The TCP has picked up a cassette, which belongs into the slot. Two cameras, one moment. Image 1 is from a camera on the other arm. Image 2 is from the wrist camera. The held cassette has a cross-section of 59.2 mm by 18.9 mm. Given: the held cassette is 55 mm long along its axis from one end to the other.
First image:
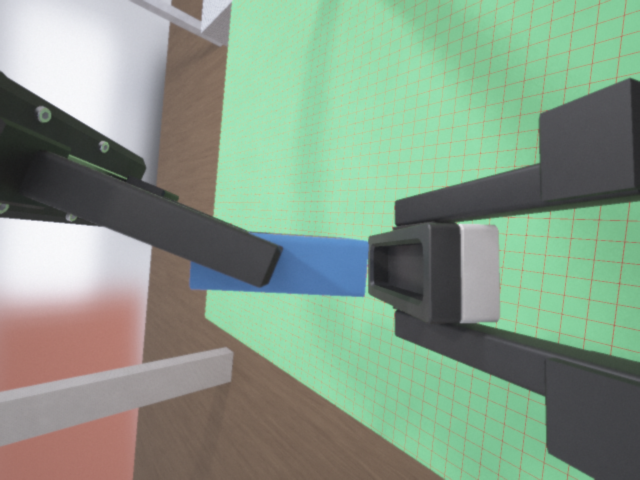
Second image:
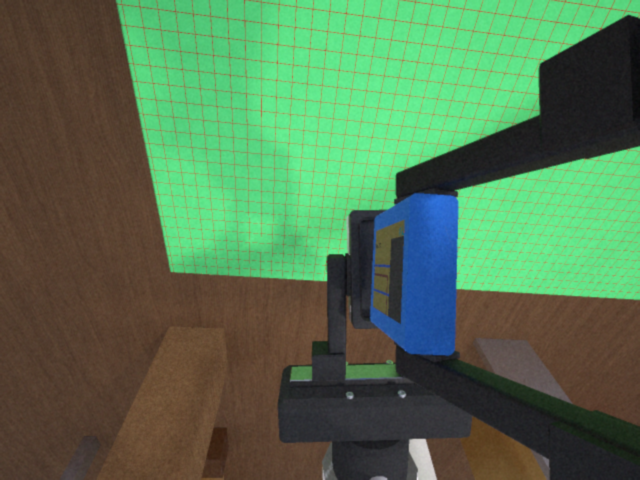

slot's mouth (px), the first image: [390, 268]
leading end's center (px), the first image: [349, 260]
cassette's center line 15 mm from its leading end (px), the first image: [313, 258]
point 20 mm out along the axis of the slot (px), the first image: [343, 267]
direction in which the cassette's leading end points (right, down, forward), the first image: [0.99, 0.06, 0.10]
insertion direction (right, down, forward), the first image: [0.99, 0.02, 0.11]
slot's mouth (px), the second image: [377, 268]
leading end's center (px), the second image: [389, 269]
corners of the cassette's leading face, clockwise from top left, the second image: [374, 214], [408, 217], [404, 324], [369, 323]
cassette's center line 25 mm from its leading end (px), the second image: [404, 270]
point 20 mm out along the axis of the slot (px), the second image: [385, 269]
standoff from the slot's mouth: 17.6 mm
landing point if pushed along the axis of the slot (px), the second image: [382, 268]
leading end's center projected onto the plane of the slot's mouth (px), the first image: [390, 261]
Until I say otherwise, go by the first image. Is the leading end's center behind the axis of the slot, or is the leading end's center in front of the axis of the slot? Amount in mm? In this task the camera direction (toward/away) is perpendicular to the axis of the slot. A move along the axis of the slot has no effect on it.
0.1 mm behind
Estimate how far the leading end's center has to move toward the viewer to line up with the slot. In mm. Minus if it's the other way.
0.1
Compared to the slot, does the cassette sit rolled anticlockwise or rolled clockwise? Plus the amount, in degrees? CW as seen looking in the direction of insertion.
5° clockwise
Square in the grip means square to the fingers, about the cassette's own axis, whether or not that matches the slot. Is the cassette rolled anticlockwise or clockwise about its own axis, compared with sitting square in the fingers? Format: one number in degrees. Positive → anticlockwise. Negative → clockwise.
-3
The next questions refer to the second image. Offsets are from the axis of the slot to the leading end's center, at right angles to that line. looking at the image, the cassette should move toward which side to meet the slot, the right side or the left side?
the left side
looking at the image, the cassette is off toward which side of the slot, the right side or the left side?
the right side
